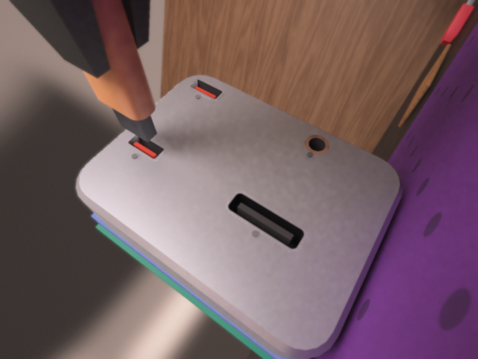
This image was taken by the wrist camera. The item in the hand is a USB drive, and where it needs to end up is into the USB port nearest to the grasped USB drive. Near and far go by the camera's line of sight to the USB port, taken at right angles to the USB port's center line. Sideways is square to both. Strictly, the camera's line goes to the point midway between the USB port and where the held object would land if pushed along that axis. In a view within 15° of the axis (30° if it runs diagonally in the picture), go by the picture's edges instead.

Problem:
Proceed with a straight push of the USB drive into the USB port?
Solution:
Yes. It's lined up and straight, so push it straight in.
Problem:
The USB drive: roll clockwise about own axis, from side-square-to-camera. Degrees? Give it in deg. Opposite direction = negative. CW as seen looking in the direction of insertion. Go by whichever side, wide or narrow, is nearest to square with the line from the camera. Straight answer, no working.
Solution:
-28
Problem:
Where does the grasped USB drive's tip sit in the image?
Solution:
[139, 130]
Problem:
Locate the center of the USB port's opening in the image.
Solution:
[145, 146]
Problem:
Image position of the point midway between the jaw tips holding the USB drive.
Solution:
[109, 53]
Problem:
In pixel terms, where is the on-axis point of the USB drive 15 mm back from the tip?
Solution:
[123, 94]
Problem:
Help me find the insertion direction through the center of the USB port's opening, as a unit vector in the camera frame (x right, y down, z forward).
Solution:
[0.00, 0.51, 0.86]
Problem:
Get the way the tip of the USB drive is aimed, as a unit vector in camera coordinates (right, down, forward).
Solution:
[0.00, 0.52, 0.86]
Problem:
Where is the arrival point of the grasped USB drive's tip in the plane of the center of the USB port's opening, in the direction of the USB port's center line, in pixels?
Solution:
[146, 145]
